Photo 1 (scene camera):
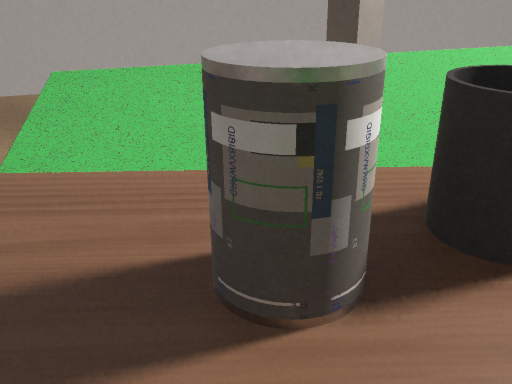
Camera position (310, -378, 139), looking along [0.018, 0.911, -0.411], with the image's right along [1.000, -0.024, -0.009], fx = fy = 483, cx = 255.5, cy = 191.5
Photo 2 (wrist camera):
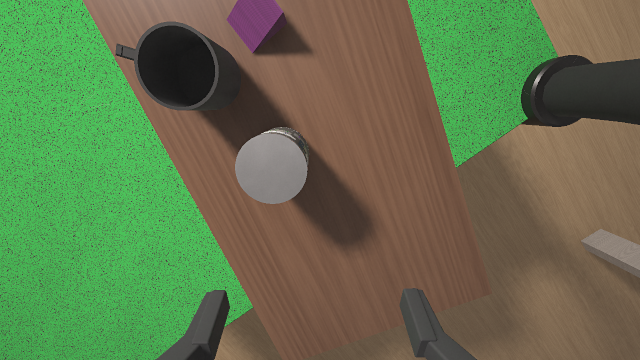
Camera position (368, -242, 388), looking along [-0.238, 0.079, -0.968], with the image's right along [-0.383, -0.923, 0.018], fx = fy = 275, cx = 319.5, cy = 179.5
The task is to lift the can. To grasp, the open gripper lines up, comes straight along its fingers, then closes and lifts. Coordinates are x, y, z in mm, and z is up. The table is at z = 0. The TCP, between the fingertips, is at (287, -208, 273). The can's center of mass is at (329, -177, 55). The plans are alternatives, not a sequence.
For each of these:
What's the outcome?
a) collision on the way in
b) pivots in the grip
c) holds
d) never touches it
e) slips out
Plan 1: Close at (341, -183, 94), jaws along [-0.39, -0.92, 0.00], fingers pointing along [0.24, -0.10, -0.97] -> c
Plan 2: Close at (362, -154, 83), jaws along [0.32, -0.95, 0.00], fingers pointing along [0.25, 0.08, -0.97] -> e
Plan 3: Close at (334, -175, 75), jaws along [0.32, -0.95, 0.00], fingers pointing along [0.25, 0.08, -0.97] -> c
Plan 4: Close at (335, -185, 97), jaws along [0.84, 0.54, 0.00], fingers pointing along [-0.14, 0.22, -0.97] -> c
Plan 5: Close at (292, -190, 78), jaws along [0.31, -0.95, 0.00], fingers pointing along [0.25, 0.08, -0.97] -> e
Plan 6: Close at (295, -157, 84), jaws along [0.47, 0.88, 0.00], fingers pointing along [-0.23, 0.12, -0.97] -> e
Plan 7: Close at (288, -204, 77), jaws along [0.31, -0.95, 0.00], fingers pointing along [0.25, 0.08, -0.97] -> d
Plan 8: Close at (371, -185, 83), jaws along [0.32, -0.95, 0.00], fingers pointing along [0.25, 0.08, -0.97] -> a
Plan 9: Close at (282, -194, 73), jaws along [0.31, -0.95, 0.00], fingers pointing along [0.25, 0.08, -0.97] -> d
